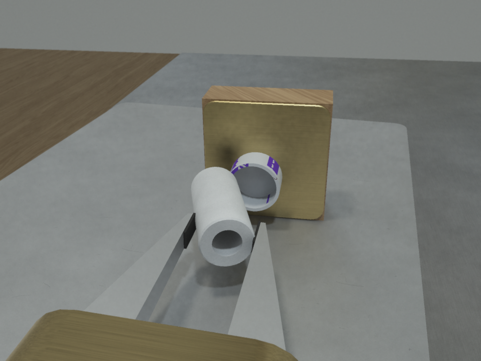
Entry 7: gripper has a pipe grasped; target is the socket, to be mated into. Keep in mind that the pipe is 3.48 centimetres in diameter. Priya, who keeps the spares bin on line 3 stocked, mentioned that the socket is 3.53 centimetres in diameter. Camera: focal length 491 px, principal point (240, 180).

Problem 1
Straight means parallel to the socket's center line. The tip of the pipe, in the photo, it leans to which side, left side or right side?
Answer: left
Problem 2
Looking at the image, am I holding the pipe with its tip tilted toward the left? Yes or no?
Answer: Yes
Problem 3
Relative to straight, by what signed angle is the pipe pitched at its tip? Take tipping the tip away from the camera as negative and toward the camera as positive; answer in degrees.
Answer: -8°
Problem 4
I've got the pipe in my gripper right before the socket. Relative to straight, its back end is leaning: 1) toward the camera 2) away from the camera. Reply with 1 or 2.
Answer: 1
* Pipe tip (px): (214, 188)
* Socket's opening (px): (252, 187)
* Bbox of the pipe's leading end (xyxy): [191, 167, 237, 209]
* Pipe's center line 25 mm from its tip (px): (218, 204)
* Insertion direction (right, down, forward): [0.16, -0.45, 0.88]
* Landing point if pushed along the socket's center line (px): (216, 184)
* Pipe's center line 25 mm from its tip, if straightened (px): (206, 205)
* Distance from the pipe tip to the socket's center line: 27.6 mm
